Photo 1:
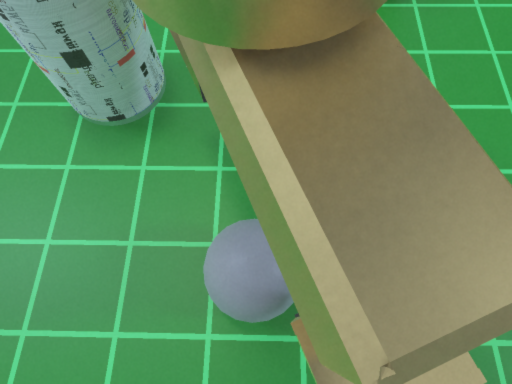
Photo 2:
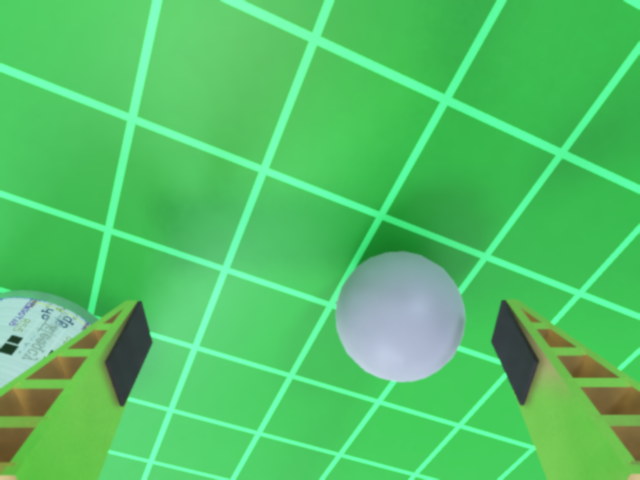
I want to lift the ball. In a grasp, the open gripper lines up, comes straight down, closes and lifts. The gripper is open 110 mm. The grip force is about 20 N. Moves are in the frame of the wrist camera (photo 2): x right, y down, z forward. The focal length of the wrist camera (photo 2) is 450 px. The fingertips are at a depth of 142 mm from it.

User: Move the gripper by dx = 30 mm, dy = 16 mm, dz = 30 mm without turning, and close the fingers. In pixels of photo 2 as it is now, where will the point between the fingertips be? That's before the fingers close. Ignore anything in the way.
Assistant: [398, 348]

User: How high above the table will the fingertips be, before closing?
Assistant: 28 mm

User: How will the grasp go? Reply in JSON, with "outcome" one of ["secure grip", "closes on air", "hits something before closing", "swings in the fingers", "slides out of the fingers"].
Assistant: {"outcome": "secure grip"}

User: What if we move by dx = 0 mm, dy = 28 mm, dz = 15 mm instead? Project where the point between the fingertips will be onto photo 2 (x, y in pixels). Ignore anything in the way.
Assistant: [321, 392]
